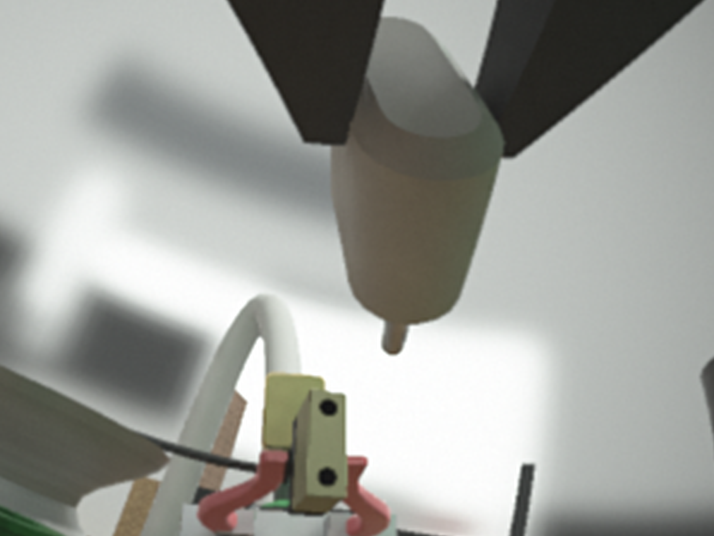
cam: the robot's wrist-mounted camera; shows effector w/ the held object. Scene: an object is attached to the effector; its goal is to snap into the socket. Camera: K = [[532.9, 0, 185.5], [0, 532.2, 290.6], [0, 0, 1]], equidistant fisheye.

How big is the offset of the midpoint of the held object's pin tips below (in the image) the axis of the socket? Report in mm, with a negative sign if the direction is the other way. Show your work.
Leading end at [382, 301], socket at [328, 441]
Gap along the axis ≈ 51.6 mm
Pushed straight in, it lands at [316, 414]
Its miss has a component of 27.1 px up in the image
Scale that way ≈ 3.63 px/mm
Offset = 27.1 / 3.63 = 7.5 mm
Final answer: -7.5
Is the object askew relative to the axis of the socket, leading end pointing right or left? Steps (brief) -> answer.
Leading end at [382, 301]
30 mm back along its center line: [400, 172]
If it were straight, that would be at [446, 175]
The difference has a component of 42.9 px left
At about 6.42 px/mm, that's 42.9 / 6.42 = 6.7 mm
Its rear end leans asin(6.7 / 30) = 13° that way, so its leading end points right
Final answer: Right
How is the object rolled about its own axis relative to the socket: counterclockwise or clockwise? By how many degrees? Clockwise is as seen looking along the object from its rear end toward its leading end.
Counterclockwise, 5 deg
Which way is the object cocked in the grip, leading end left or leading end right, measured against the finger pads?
Right
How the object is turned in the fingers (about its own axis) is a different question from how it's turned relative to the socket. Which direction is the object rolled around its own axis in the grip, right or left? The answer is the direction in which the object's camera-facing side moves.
Left
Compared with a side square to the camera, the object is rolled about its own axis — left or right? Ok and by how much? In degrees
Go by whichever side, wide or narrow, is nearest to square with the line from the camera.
Right, 18 deg
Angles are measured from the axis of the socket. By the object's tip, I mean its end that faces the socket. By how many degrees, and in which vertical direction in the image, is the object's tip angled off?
2° down
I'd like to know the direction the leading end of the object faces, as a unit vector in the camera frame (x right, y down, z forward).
[0.20, 0.59, 0.78]
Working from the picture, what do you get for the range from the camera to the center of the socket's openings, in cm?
13.8 cm
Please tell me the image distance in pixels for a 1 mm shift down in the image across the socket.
3.7
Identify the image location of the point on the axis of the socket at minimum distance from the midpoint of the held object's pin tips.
[402, 336]
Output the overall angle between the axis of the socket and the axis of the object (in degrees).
13 deg
